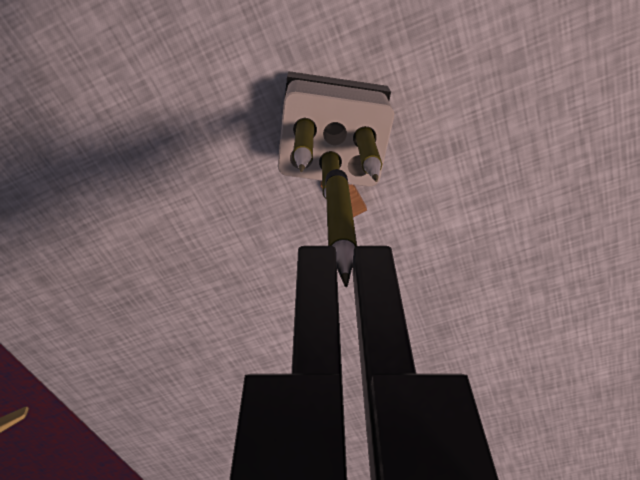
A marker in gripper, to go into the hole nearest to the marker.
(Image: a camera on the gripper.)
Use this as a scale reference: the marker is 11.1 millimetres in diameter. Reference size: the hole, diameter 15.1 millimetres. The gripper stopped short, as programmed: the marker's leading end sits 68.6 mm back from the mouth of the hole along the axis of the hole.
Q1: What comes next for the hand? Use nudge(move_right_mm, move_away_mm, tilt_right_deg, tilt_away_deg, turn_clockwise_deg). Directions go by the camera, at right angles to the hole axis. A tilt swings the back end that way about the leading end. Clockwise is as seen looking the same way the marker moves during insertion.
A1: nudge(1.4, -0.9, 0, 0, 0)
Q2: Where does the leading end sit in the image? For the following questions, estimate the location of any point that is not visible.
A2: (336, 178)
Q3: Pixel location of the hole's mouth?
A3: (335, 133)
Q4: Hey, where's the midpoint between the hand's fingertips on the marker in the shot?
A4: (344, 258)
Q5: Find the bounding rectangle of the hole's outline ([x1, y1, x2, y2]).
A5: [323, 121, 347, 145]
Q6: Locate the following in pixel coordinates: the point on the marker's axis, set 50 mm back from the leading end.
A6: (340, 227)
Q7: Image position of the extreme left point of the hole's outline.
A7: (323, 135)
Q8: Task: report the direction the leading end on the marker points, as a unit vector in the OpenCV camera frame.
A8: [0.00, -0.52, 0.86]
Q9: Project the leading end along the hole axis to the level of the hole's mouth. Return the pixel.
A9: (333, 135)
